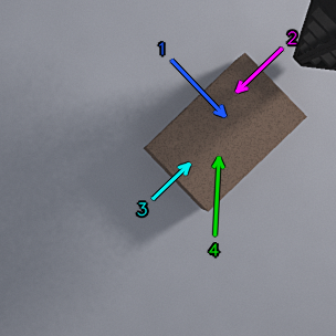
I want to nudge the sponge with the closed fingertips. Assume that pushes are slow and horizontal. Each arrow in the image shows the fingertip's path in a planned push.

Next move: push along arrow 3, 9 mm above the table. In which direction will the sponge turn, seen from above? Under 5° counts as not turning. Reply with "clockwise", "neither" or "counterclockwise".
neither
